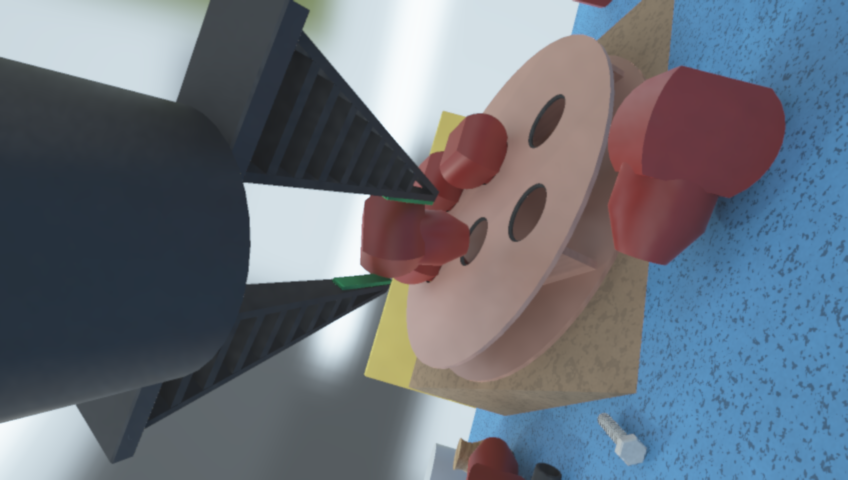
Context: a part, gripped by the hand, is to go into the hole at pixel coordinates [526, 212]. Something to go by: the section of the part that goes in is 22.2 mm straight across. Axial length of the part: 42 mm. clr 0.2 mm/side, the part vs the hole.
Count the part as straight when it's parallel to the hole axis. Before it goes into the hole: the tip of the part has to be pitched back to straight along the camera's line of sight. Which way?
Away from the lens
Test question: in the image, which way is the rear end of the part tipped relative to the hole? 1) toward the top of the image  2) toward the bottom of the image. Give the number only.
2
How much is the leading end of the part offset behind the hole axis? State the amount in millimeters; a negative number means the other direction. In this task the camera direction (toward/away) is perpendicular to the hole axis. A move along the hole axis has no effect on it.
13.0
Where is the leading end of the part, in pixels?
[465, 239]
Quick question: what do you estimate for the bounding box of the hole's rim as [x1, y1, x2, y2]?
[509, 185, 545, 239]
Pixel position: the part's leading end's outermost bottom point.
[464, 254]
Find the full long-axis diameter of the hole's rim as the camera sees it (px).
59 px
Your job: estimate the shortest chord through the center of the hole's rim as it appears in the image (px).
26 px
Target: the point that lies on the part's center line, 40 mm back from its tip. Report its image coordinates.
[366, 233]
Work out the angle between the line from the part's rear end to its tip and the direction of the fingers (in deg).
49.2°
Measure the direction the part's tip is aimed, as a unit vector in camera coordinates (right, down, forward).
[0.98, 0.06, 0.17]
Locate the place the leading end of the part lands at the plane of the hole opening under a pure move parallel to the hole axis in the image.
[492, 251]
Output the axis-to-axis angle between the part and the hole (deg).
20.6°
